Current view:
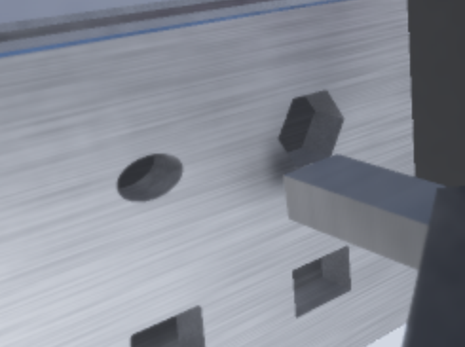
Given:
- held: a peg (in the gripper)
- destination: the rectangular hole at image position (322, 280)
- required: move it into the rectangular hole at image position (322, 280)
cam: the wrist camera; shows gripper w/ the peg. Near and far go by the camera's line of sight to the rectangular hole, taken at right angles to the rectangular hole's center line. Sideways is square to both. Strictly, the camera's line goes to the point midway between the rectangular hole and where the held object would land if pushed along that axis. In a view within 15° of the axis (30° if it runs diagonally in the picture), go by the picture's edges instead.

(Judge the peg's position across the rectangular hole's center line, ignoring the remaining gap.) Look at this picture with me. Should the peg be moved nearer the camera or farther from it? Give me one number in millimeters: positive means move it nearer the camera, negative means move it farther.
-13.5 mm
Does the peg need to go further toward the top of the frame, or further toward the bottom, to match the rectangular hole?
Further toward the bottom
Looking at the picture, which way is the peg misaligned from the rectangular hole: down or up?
Up
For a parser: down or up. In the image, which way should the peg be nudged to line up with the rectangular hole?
down
